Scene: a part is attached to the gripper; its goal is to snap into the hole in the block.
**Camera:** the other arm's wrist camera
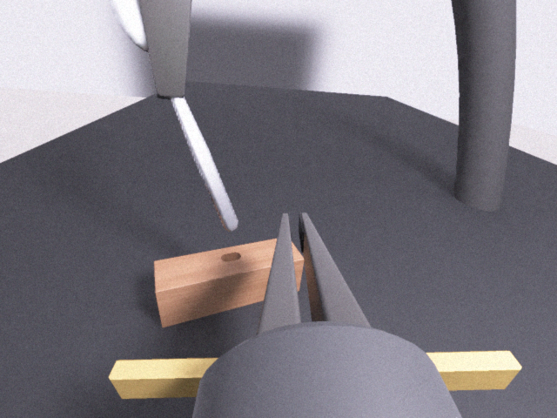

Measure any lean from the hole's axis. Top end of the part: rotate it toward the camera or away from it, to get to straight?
Toward

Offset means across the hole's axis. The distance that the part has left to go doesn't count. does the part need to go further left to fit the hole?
yes

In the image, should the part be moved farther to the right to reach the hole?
No

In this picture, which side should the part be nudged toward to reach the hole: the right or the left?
It should be nudged toward the left.

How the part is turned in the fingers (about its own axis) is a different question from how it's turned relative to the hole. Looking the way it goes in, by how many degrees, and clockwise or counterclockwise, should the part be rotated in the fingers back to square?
It should be rotated 14° clockwise back to square.

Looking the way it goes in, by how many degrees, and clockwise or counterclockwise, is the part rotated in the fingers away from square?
It's rotated 14° counterclockwise away from square.

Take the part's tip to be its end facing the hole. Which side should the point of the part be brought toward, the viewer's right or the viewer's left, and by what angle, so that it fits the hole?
The viewer's left, 21°

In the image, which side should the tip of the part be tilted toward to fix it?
Left

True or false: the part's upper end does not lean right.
true

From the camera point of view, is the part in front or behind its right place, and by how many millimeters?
In front, 5.3 mm

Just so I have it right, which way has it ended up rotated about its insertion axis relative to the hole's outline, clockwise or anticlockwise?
Anticlockwise
